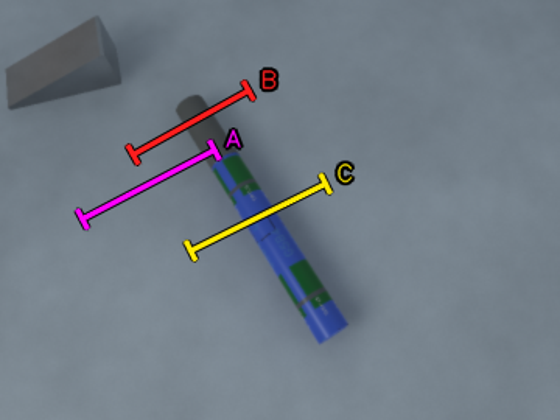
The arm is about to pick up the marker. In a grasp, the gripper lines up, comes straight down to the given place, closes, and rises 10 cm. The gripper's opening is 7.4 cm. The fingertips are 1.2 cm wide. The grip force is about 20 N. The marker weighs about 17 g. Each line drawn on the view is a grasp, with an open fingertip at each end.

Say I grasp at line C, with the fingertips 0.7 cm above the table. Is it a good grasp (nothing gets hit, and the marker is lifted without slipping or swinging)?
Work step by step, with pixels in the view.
Open fingertips: (190, 250) and (325, 183)
Way in: clear.
The fingers overlap it by 0.9 cm from their tips.
Width at the pads: 1.6 cm
Once gripped, the pads press on it head-on.
Weight: about 17 g
Center of mass: (254, 209), 0.4 cm horizontally from the middle of where it's gripped
The pads can hold that.
Answer: Yes.
